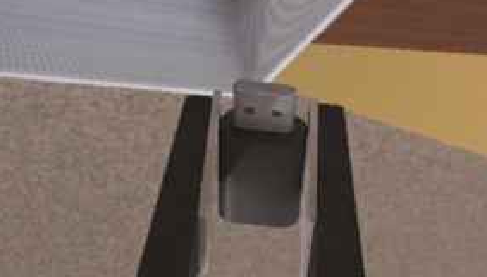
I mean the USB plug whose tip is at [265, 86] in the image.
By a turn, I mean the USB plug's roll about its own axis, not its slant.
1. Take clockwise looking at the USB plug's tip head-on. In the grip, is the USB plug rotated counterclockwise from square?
No
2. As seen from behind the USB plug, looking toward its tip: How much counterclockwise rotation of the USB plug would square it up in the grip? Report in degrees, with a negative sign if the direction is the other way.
-6
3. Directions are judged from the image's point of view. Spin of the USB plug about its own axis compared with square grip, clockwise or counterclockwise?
Clockwise
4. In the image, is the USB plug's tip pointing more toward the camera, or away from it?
Toward
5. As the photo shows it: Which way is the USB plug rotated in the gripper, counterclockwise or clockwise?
Clockwise
